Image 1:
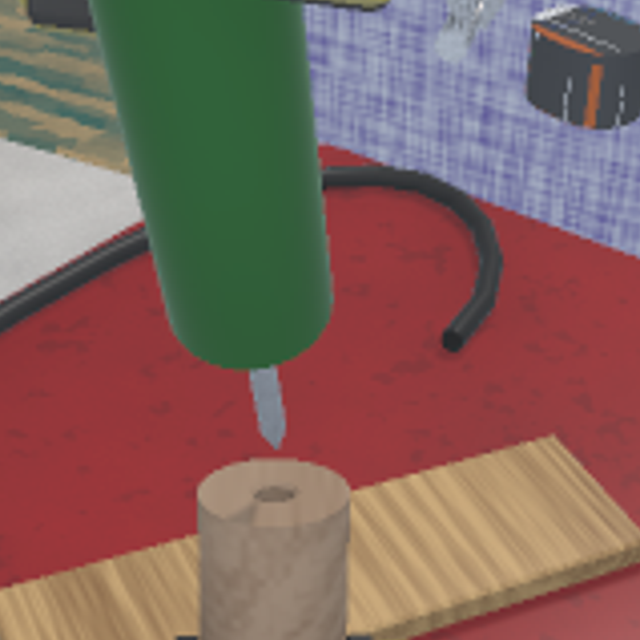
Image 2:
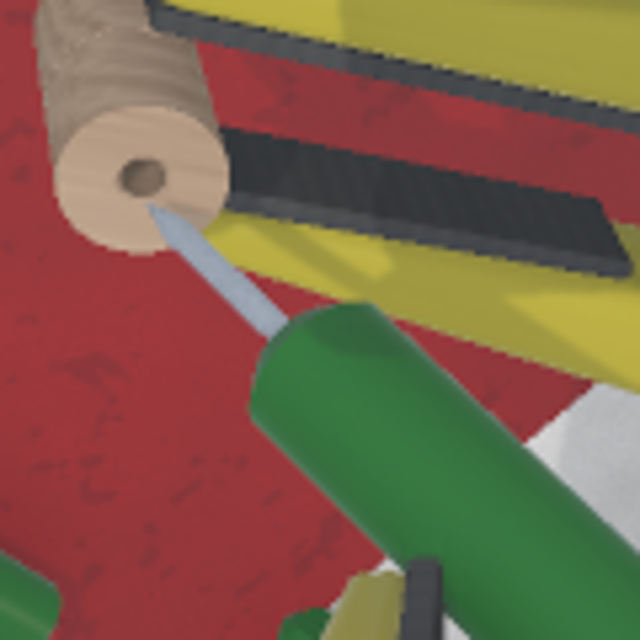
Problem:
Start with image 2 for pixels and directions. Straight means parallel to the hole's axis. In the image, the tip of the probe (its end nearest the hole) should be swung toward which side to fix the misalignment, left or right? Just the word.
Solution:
right
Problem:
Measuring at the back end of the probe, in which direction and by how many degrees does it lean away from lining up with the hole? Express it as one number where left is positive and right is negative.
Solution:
-27.2°
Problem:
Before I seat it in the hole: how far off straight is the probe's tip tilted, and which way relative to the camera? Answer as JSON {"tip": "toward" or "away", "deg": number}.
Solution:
{"tip": "toward", "deg": 20.1}
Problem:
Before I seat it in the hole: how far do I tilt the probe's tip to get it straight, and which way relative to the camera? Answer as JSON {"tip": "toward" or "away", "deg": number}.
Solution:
{"tip": "away", "deg": 20.1}
